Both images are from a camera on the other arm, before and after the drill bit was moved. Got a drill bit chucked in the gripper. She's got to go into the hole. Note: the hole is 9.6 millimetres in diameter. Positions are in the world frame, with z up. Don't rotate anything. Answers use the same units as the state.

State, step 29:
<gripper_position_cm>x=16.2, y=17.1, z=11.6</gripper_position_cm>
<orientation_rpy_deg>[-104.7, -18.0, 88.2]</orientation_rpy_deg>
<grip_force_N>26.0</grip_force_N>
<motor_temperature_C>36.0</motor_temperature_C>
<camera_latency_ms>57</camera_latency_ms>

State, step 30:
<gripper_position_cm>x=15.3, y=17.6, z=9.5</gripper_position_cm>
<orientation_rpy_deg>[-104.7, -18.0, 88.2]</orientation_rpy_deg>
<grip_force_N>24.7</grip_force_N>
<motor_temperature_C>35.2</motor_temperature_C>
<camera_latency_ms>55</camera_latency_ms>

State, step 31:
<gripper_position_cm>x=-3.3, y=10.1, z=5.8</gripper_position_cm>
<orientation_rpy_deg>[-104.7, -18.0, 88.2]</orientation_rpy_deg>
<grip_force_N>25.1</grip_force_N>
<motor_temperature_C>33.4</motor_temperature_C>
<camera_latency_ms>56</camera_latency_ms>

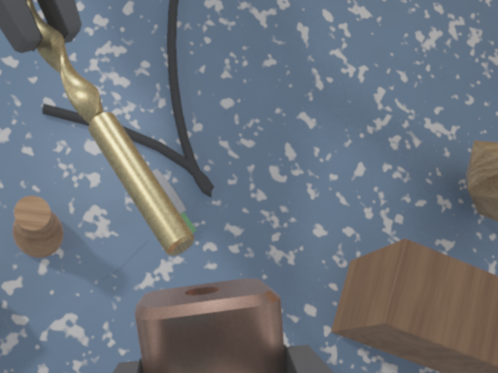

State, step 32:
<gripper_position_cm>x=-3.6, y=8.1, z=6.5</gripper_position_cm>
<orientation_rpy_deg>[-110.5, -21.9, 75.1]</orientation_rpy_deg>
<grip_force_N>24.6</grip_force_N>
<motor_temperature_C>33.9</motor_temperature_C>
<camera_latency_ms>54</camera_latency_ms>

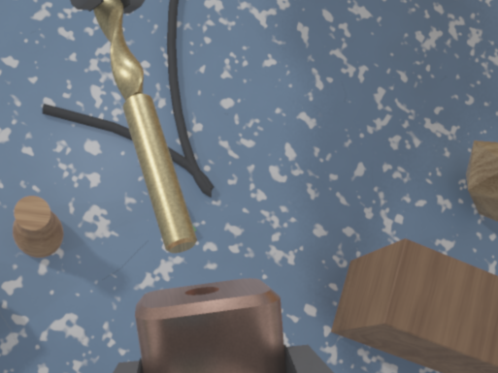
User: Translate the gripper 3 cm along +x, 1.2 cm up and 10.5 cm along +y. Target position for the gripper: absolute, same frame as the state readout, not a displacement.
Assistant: x=-0.6, y=18.6, z=7.7

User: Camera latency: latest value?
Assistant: 54 ms
